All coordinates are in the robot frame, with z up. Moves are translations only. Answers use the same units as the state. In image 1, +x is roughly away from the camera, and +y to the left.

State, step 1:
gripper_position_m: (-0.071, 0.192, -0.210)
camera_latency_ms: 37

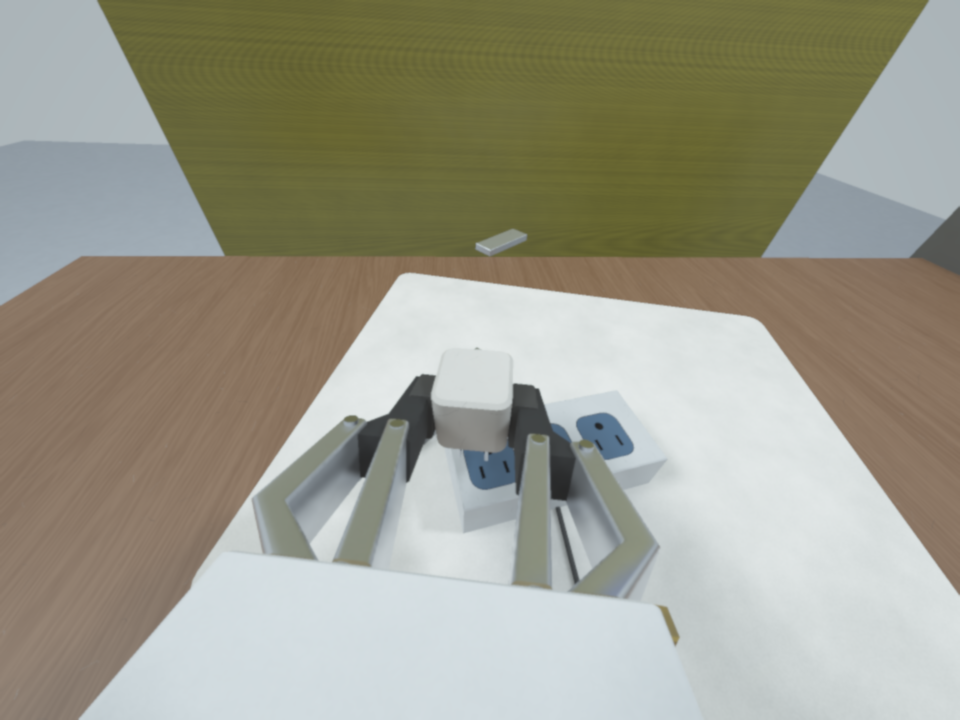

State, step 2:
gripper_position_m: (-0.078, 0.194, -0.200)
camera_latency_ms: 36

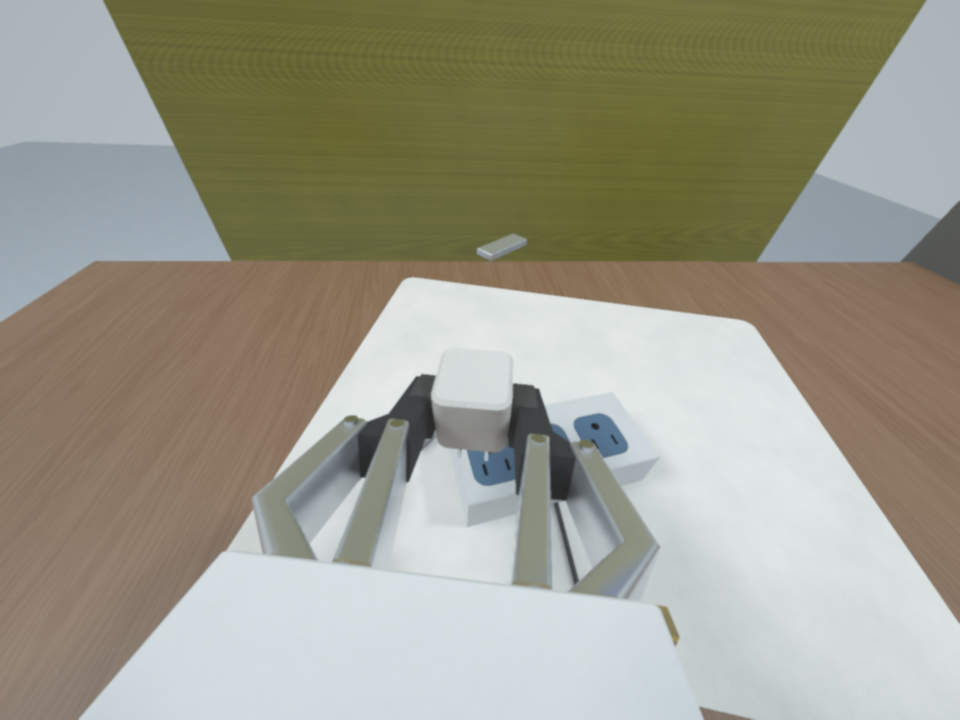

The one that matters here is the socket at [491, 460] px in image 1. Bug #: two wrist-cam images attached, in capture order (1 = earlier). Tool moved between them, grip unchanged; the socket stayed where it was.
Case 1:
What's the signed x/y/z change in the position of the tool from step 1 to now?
(-0.007, 0.002, 0.010)

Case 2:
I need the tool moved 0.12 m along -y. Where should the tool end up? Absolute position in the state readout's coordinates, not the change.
(-0.078, 0.074, -0.200)
